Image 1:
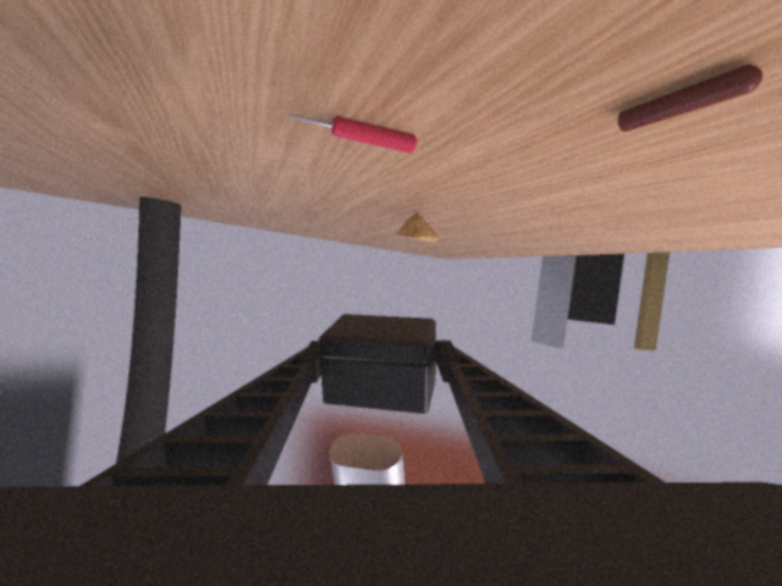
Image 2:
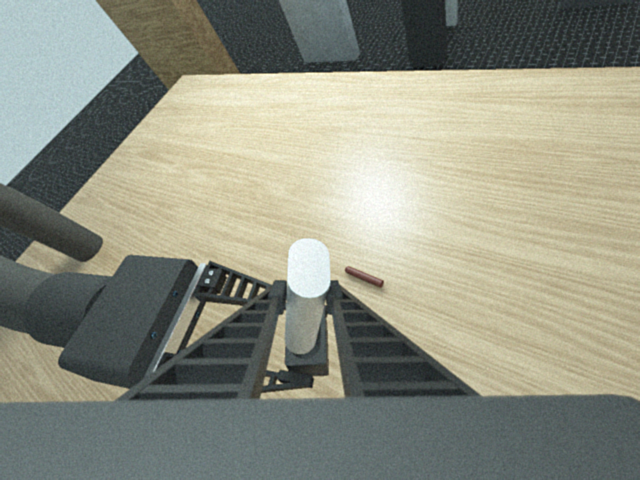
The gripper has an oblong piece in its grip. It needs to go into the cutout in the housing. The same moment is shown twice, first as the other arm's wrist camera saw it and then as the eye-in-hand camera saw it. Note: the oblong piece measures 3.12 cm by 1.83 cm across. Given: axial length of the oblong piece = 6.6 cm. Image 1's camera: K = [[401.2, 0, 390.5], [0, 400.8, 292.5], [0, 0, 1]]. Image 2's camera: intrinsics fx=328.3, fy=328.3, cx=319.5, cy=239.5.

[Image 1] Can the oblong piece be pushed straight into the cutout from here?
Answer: No. Swing the oblong piece's tail end 3.3° left and 10.5° closer to the camera, pivoting on its tip. Move the oblong piece 8 mm right and 3 mm closer to the camera. Then slide it straight in.
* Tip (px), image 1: [365, 450]
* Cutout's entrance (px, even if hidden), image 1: [381, 391]
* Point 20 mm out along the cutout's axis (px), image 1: [383, 434]
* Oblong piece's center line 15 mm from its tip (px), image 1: [368, 475]
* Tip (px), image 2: [300, 328]
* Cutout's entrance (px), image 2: [305, 334]
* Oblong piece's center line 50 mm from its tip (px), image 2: [306, 284]
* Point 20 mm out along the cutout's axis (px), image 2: [301, 322]
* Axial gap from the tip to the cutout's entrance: 29 mm
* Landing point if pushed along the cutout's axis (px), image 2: [306, 346]
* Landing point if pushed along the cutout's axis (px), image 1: [362, 388]
